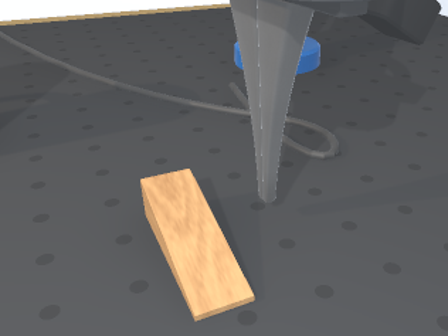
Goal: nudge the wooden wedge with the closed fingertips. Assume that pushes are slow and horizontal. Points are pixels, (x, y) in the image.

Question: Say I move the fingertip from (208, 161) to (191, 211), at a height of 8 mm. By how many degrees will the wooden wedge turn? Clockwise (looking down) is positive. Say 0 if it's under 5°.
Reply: -10
